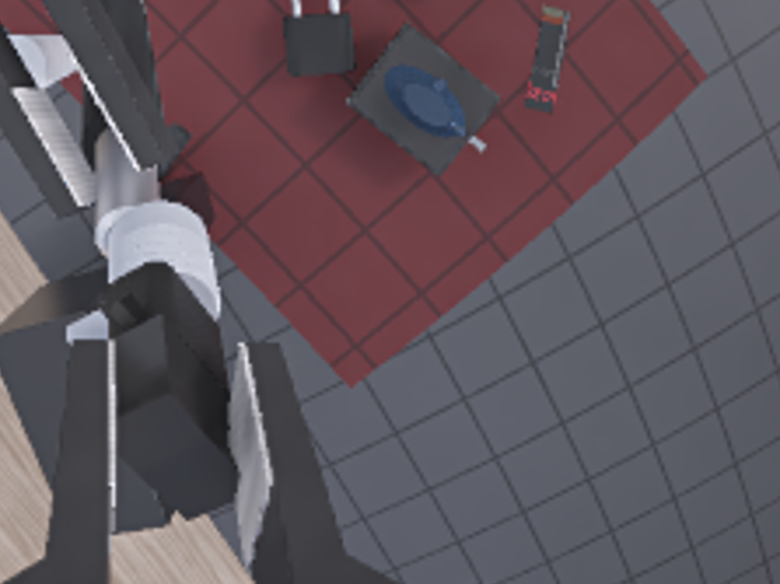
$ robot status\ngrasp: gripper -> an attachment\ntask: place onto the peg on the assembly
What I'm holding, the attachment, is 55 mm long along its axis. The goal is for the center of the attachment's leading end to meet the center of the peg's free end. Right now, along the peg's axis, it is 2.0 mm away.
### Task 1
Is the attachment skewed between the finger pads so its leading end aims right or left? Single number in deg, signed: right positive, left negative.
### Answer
0
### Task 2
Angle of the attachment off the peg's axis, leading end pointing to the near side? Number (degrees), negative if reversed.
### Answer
1
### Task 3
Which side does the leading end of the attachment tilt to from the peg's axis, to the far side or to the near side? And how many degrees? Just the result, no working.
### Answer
near side, 1°
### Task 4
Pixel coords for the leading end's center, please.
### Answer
[157, 243]
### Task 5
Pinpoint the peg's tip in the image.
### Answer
[130, 240]
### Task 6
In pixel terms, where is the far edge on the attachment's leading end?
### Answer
[160, 283]
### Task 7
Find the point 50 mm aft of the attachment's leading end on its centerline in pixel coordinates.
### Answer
[176, 435]
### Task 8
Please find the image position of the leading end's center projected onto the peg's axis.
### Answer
[130, 246]
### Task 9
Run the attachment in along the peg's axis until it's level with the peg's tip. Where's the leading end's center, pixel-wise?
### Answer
[157, 238]
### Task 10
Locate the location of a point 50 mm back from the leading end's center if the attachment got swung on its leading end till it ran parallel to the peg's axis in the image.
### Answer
[176, 431]
